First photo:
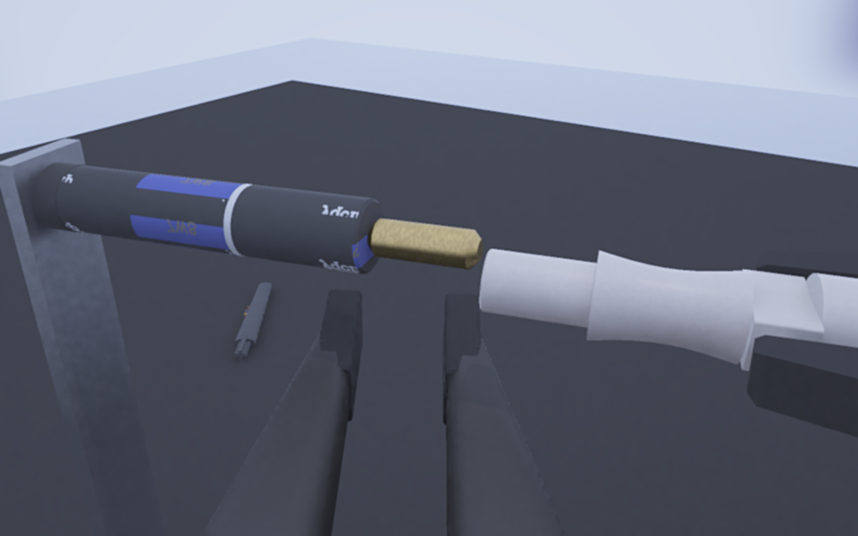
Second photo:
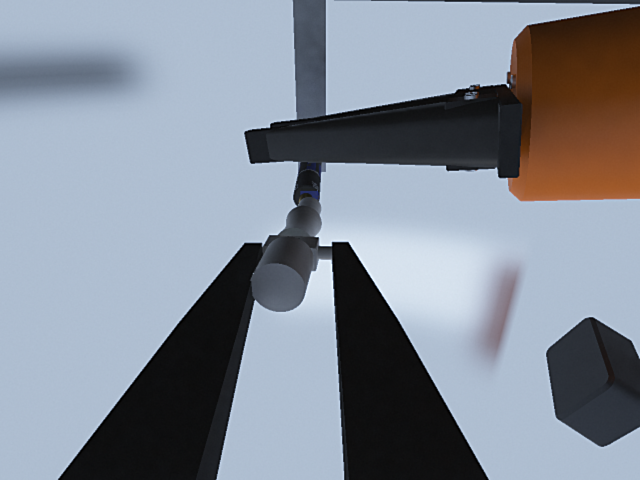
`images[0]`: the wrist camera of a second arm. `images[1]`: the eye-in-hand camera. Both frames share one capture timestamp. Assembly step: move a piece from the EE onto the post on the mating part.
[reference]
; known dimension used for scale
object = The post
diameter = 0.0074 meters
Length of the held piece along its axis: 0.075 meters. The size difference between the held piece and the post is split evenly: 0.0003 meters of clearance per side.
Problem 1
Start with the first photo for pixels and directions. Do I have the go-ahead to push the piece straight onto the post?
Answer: No. Swing the piece's back end 6.0° closer to the camera, pivoting on its leading end. Move the piece 5 mm up in the image and 1 mm farther from the camera. Then push it straight on.
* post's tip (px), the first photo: [480, 251]
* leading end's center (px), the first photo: [485, 280]
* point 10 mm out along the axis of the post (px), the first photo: [533, 258]
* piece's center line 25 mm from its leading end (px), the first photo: [626, 300]
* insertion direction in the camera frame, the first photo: [-0.94, -0.14, 0.33]
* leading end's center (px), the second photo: [309, 207]
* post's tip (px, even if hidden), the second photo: [304, 214]
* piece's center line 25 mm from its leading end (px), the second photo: [301, 227]
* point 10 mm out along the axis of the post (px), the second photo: [302, 222]
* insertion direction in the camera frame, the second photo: [0.02, -0.46, 0.89]
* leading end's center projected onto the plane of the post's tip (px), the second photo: [310, 206]
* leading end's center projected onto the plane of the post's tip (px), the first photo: [475, 278]
